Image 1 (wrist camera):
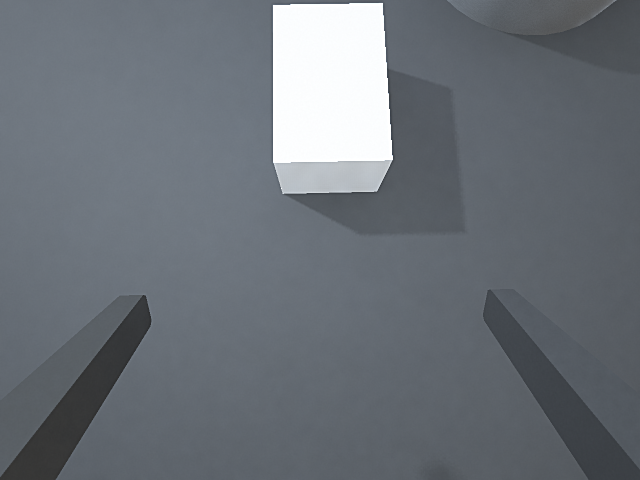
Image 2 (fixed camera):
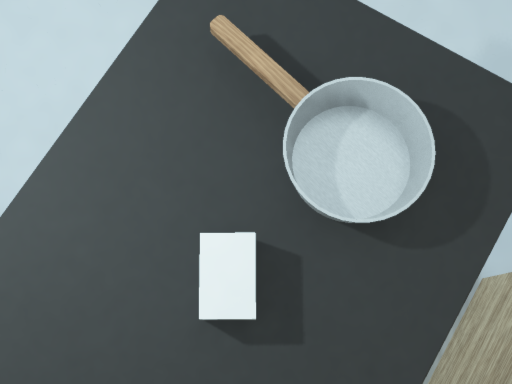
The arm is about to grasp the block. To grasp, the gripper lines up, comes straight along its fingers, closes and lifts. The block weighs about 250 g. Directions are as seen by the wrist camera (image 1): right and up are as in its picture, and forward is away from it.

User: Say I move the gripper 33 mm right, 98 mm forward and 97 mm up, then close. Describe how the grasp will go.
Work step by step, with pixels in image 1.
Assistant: Open fingertips: (287, 104) and (468, 102)
Their height above the table: 36 mm
Way in: a finger hits the block at (284, 116).
Answer: A finger hits the block on the way in.

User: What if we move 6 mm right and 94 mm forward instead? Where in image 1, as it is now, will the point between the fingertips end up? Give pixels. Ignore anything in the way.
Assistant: (329, 275)

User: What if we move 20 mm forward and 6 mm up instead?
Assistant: (318, 278)

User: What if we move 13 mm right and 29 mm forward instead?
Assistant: (352, 292)

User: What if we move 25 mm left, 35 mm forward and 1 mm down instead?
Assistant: (254, 291)

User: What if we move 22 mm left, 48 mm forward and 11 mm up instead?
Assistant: (267, 261)

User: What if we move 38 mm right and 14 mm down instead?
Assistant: (442, 352)

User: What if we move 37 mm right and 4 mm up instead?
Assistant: (439, 293)

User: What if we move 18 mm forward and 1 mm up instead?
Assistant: (317, 292)
